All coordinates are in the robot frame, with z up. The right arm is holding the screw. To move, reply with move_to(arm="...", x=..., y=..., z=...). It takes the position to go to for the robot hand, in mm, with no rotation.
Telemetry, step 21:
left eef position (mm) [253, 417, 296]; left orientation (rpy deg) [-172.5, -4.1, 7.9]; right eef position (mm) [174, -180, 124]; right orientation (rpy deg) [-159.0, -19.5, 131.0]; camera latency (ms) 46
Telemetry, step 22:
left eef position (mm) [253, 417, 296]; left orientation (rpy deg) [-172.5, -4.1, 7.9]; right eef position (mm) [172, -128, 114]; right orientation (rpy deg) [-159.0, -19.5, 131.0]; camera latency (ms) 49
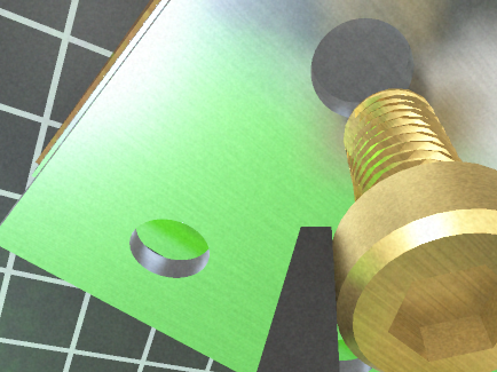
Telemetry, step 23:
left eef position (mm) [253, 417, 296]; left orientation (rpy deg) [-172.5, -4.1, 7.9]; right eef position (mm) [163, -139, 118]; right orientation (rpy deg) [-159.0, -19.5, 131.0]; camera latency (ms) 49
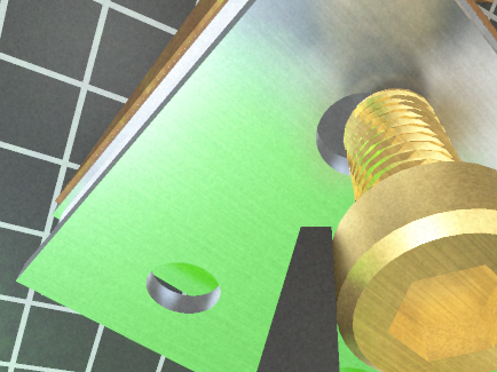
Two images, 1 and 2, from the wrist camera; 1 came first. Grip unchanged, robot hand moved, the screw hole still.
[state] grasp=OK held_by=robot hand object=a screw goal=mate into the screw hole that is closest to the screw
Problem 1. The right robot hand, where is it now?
[163, -139, 118]
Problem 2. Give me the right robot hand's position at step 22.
[172, -128, 114]
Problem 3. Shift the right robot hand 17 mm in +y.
move_to(arm="right", x=163, y=-122, z=118)
